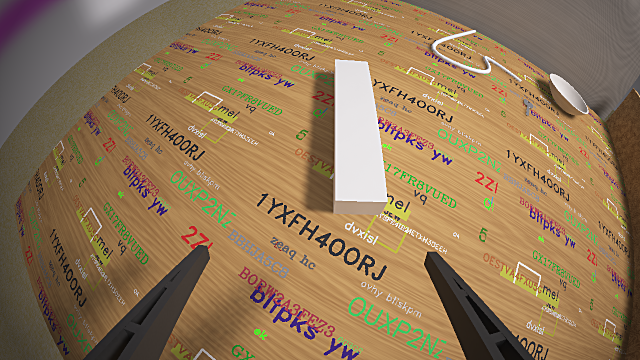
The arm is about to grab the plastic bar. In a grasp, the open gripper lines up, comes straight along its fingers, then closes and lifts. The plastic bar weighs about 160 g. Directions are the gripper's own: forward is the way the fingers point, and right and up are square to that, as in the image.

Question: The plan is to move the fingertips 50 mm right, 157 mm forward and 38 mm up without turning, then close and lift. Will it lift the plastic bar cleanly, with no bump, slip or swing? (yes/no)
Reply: yes

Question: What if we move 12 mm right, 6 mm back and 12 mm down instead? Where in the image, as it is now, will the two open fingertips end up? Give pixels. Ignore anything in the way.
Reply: (234, 283) and (446, 283)

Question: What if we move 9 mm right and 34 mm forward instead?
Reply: (246, 218) and (418, 221)

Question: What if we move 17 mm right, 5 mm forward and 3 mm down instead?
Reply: (247, 253) and (450, 253)
